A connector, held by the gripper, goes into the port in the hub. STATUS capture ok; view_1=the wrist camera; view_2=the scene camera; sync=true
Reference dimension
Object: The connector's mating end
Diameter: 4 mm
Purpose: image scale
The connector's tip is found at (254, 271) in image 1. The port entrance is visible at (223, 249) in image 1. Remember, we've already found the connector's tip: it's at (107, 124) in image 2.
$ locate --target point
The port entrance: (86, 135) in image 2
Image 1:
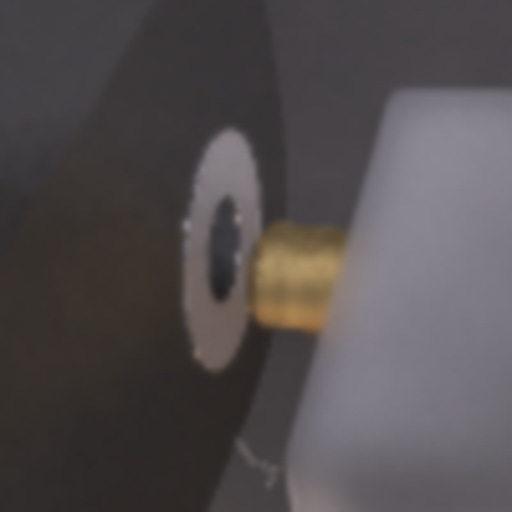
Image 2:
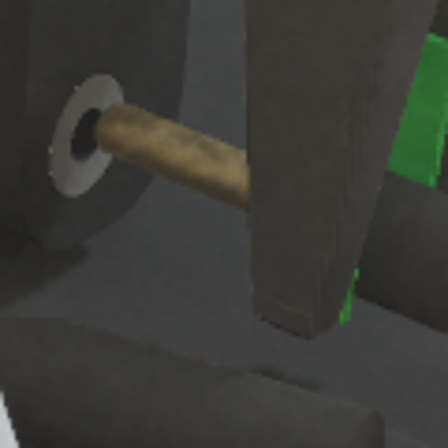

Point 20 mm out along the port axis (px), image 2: (317, 217)
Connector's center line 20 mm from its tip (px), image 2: (325, 214)
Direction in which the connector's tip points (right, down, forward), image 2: [-0.74, -0.30, 0.60]
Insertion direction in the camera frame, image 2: [-0.80, -0.28, 0.53]
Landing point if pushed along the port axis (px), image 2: (88, 118)
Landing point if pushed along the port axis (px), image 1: (213, 269)
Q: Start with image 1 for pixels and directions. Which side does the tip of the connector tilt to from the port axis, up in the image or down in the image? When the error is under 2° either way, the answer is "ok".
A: Up
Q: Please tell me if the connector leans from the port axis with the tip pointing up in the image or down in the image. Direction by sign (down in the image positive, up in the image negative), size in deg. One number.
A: -4.3
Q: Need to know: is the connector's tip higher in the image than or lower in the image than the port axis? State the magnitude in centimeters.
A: 0.1 cm lower
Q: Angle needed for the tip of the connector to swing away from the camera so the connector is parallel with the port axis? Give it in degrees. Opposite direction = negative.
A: 3.0
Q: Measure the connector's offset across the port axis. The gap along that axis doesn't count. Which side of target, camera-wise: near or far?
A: Near.
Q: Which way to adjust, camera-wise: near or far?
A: Far.
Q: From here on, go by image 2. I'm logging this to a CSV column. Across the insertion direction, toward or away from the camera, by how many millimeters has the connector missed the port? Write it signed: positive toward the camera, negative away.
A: 1
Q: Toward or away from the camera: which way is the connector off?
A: Toward the camera
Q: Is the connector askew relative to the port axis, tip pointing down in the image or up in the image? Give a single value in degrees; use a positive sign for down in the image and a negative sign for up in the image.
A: -2.3
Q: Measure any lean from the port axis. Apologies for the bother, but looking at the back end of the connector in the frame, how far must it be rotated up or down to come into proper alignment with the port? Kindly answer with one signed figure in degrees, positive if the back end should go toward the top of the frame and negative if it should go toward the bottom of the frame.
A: +2.3°
